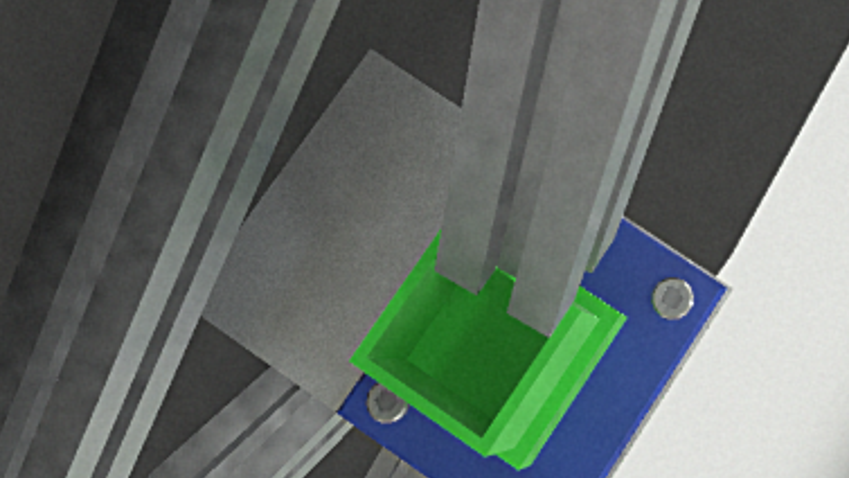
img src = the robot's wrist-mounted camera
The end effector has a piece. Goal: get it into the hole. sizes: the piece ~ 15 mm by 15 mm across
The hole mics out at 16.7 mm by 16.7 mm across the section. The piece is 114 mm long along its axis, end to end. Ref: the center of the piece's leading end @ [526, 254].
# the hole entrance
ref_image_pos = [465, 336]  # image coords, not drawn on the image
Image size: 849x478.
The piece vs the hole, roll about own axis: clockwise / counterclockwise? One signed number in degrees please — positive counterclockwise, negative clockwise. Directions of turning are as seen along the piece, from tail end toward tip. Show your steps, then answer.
Across its tip, its midline runs from [470, 221] to [582, 286]
Matched to the hole, that would run from [473, 218] to [580, 290]
So it's rolled about 4° counterclockwise
=> 4
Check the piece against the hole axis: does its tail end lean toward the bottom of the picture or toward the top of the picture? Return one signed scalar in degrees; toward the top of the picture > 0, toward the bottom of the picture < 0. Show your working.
Tip at [526, 254]
30 mm back along its center line: [566, 107]
If it were straight, that would be at [477, 226]
The difference has a component of 124.1 px toward the top of the picture
At about 10.37 px/mm, that's 124.1 / 10.37 = 12.0 mm
Its tail end leans asin(12.0 / 30) = 24° that way, so its tip points toward the bottom of the picture
=> 24
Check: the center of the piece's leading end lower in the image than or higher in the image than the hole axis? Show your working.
Tip at [526, 254], hole at [465, 336]
Gap along the axis ≈ 5.9 mm
Pushed straight in, it lands at [534, 258]
Its miss has a component of 77.8 px toward the top of the picture
Scale that way ≈ 8.61 px/mm
Offset = 77.8 / 8.61 = 9.0 mm
=> higher
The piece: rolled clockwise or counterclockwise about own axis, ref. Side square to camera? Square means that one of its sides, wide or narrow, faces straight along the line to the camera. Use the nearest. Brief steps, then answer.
Across its tip, its midline runs from [470, 221] to [582, 286]
Square to the camera, that would run from [462, 237] to [590, 270]
So it's rolled about 18° clockwise
=> clockwise
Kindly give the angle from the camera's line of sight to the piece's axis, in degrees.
29
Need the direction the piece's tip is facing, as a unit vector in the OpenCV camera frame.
[-0.24, 0.60, 0.77]
